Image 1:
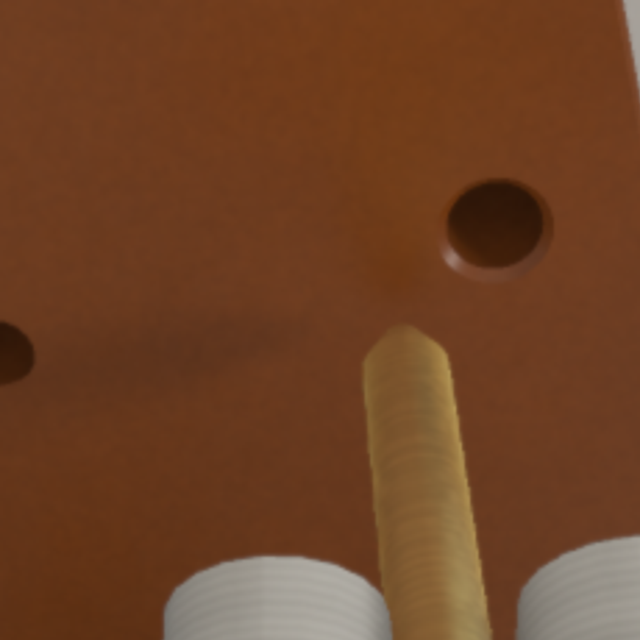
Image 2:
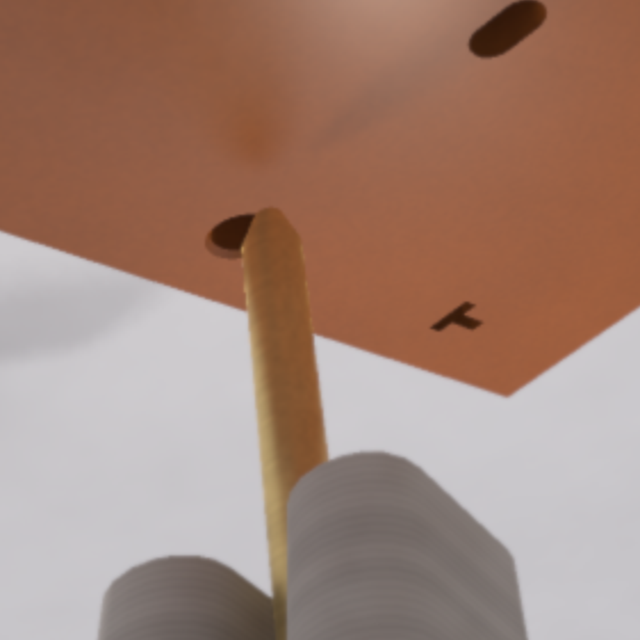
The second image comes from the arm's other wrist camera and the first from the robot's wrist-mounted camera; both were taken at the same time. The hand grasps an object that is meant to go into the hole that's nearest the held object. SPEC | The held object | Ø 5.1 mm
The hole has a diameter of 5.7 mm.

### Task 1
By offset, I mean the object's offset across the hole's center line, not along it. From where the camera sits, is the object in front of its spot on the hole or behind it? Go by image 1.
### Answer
behind
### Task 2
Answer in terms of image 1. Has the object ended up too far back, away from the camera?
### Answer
Yes
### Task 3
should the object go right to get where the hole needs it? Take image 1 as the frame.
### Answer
yes
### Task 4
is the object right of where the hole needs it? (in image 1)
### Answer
no
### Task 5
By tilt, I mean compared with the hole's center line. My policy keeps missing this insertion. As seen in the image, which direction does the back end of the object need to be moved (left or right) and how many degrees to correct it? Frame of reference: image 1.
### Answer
Left, 3 degrees
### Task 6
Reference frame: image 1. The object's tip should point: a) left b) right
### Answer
b
